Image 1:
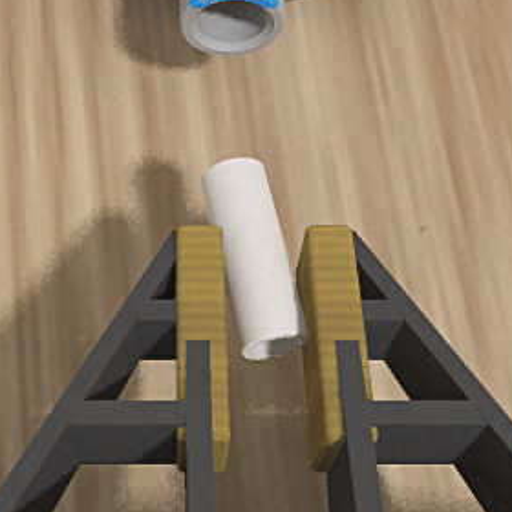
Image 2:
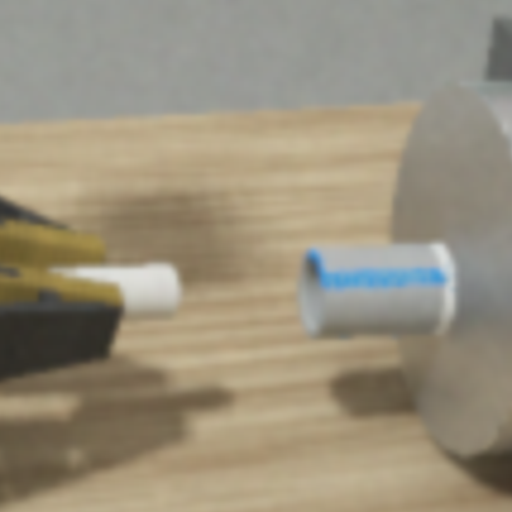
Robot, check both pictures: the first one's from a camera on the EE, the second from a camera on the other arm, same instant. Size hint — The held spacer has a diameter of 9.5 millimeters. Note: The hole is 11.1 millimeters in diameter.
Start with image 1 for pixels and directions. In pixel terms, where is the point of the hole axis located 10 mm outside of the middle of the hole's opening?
(233, 82)

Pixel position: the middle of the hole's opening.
(232, 26)

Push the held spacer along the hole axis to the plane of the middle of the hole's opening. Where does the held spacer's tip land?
(228, 23)

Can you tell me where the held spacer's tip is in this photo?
(232, 176)

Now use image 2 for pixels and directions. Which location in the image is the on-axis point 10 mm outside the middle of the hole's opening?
(256, 295)

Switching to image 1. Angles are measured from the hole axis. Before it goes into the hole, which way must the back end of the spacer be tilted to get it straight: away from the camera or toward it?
The back end must be tilted 4° away from the camera.

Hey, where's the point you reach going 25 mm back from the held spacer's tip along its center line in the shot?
(272, 332)

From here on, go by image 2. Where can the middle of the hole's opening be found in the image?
(310, 293)

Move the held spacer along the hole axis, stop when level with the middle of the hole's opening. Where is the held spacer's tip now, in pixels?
(310, 288)

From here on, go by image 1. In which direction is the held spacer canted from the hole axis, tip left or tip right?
left

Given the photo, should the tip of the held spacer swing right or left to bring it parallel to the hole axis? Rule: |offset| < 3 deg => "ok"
right

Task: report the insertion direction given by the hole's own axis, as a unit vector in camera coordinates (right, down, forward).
[0.00, -0.95, 0.30]

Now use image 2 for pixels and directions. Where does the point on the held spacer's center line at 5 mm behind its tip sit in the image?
(141, 294)

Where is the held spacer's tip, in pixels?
(167, 293)

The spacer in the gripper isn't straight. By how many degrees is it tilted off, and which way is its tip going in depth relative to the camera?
12°, tip away from the camera
